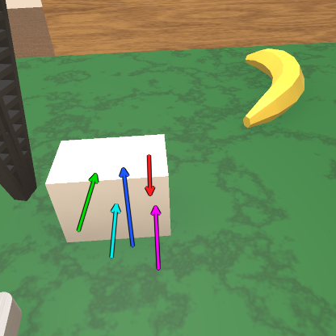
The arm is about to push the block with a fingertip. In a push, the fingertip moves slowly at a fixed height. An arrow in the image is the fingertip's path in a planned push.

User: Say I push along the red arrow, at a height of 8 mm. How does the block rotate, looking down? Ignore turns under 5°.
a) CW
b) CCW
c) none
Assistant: a

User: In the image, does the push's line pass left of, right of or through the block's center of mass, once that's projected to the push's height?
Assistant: Right of it

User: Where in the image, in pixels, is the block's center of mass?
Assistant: [115, 188]

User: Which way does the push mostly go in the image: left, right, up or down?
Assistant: down
